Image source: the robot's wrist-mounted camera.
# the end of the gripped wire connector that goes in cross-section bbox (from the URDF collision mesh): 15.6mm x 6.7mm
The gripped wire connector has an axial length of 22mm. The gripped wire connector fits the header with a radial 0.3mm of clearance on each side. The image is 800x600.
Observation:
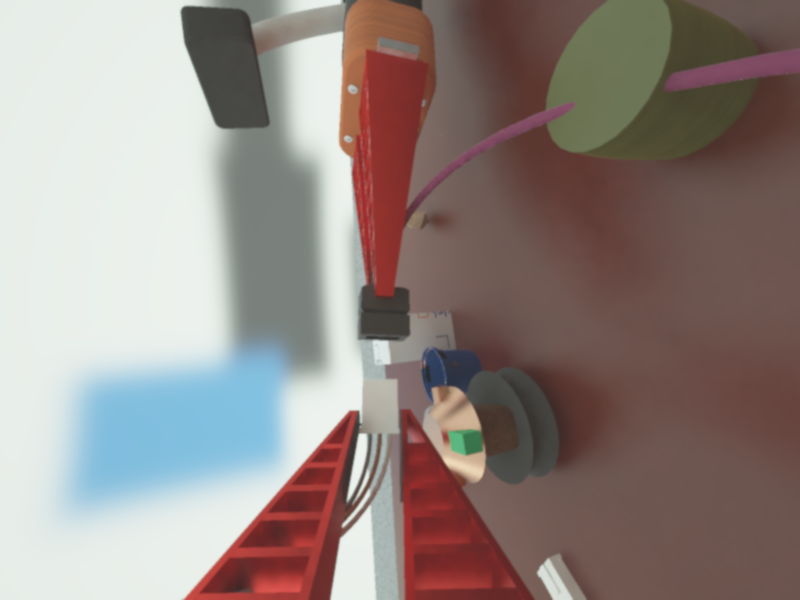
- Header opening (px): (383, 338)
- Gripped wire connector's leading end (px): (380, 379)
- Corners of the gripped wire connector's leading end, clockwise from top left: (362, 379), (397, 379), (397, 380), (364, 380)
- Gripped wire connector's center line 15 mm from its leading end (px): (380, 414)
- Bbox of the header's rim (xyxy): [364, 335, 401, 340]
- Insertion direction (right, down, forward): [-0.01, -0.95, 0.32]
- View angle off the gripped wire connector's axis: 85.4°
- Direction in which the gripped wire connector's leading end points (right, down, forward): [-0.01, -0.95, 0.32]
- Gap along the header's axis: 18.6 mm
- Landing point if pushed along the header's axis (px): (380, 339)

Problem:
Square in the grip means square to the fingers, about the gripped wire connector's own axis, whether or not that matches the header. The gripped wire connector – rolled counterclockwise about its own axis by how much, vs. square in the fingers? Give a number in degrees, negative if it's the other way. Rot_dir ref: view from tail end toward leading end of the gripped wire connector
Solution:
0.0

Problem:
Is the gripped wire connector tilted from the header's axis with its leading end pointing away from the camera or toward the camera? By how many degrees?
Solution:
0.0°

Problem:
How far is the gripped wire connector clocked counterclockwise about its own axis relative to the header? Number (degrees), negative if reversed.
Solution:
13.1

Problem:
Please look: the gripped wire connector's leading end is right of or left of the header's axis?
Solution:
Left

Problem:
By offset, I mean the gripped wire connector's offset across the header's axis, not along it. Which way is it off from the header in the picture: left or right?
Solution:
Left

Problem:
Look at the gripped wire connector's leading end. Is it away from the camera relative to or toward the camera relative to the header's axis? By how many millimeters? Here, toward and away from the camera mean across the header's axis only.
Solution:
Can't tell exactly from this view: probably between 1.0 mm toward and 9.0 mm away. I'd look again from closer, or from another side.
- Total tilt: 0.0°
